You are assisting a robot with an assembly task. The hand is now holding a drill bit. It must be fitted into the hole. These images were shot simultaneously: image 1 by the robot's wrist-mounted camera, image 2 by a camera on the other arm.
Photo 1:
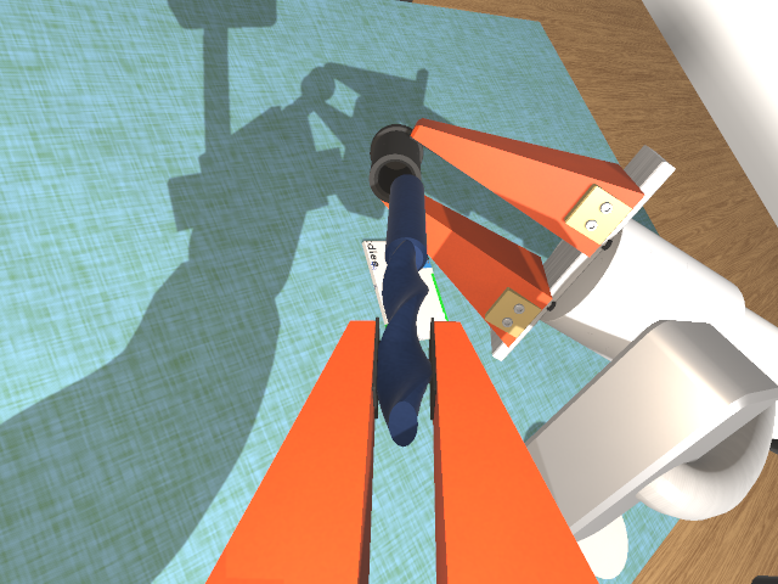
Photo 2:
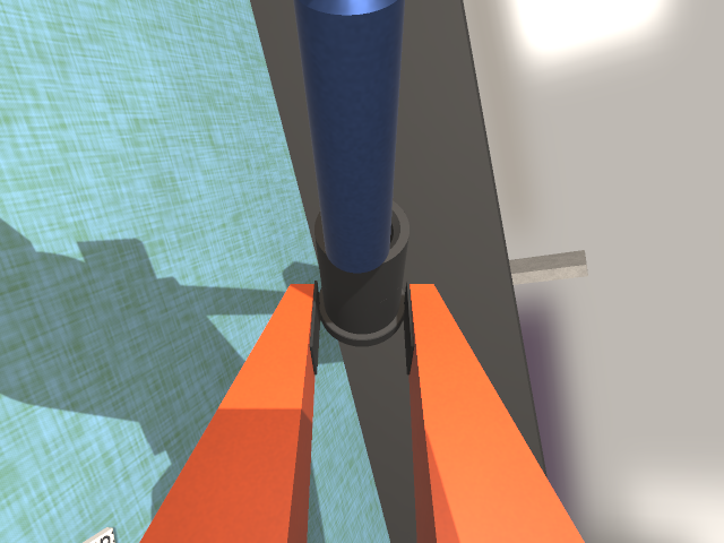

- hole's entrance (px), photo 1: (395, 179)
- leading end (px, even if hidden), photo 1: (407, 189)
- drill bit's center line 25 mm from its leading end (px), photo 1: (406, 219)
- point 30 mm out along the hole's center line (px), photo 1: (393, 214)
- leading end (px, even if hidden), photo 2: (357, 249)
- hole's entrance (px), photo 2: (361, 227)
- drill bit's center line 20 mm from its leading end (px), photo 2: (355, 176)
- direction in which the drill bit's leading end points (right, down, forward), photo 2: [0.01, 0.54, 0.84]
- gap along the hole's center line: 0.2 mm
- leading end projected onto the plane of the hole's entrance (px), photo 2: (357, 250)
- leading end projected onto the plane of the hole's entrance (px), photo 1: (407, 189)
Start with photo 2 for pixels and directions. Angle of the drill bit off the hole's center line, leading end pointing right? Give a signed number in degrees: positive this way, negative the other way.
+1
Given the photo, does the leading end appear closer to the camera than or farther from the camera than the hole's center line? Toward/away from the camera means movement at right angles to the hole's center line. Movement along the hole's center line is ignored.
closer
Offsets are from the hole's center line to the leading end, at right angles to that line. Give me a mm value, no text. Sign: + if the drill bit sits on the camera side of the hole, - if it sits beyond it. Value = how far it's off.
5.6
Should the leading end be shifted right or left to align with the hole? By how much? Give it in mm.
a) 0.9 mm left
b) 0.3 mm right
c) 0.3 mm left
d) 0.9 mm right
d
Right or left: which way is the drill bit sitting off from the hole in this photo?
left
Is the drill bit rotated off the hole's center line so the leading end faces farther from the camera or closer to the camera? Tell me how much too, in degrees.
0 deg
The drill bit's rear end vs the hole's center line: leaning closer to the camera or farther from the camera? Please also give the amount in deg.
0 deg
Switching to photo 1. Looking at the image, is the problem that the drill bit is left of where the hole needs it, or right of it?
It's right of it.
